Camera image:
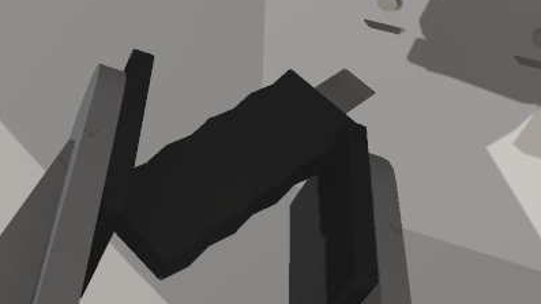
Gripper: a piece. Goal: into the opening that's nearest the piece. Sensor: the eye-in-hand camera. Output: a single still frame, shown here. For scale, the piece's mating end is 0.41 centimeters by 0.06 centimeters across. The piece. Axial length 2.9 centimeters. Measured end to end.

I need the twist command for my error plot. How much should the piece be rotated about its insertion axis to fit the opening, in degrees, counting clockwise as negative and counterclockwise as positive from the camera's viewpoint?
10°
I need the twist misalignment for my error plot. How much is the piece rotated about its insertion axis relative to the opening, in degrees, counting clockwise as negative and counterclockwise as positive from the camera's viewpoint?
-10°
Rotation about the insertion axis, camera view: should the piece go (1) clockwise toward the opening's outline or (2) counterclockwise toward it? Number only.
2
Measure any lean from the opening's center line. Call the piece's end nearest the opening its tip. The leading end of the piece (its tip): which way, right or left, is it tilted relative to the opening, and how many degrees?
Right, 23°
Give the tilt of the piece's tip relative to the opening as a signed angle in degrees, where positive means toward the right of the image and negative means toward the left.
+23°
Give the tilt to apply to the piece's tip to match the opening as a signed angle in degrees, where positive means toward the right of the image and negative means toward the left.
-23°
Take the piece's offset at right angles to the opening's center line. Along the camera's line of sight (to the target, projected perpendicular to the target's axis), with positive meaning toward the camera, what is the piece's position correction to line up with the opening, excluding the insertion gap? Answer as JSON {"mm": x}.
{"mm": 3}
